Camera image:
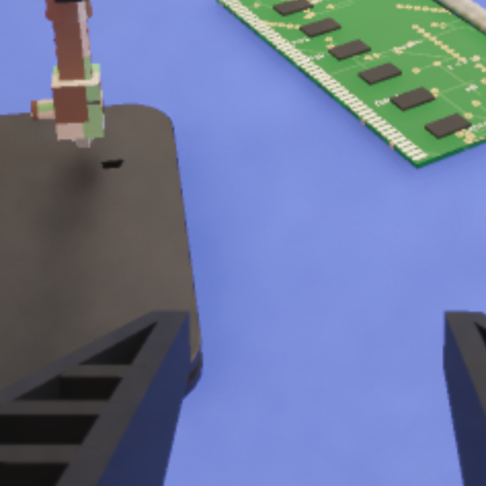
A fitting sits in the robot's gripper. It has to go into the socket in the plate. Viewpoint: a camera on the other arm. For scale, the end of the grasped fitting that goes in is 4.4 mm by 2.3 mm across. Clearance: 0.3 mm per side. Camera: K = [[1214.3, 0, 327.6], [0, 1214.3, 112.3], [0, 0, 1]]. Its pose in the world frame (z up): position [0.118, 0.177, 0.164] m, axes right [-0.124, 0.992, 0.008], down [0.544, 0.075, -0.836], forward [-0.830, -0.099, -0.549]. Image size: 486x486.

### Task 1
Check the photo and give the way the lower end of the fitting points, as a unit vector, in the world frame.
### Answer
[0.04, 0.00, -1.00]

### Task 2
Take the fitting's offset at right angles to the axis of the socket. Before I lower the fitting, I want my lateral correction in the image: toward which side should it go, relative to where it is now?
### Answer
The right.

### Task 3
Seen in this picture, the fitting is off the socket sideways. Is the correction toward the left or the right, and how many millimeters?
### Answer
Toward the right, 5.7 mm

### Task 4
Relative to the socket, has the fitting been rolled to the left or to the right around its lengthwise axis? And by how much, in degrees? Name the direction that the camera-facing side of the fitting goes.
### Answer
Unclear from this view: probably between 22.0 degrees left and 20.0 degrees right. I'd look again from closer, or from another side.

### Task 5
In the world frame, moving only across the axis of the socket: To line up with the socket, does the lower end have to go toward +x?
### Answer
Yes

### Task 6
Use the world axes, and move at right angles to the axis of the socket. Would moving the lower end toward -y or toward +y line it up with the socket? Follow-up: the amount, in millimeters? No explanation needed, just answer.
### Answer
+y, 7.5 mm

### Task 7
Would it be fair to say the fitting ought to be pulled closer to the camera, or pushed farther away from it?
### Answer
pulled

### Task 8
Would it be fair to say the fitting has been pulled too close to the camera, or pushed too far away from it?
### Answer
pushed

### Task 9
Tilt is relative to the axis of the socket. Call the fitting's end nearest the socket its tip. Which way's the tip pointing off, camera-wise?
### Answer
Toward the camera.

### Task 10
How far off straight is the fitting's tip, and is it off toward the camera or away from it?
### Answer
2.1°, toward the camera

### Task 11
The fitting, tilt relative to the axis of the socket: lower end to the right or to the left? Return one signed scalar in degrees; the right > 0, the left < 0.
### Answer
-0.9

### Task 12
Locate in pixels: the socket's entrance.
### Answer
(112, 164)

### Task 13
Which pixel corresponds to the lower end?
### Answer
(83, 145)

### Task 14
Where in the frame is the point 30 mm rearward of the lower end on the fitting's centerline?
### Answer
(70, 24)

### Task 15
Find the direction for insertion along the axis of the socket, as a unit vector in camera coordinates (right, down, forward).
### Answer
[-0.01, 0.84, 0.55]

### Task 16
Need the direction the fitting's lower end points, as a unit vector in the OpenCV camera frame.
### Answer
[-0.01, 0.86, 0.52]

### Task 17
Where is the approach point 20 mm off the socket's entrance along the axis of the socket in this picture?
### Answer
(103, 86)

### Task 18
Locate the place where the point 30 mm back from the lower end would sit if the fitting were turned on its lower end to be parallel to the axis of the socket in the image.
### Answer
(68, 27)

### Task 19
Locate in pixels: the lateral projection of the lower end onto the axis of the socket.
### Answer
(111, 158)

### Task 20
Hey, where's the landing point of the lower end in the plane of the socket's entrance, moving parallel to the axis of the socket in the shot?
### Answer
(84, 151)
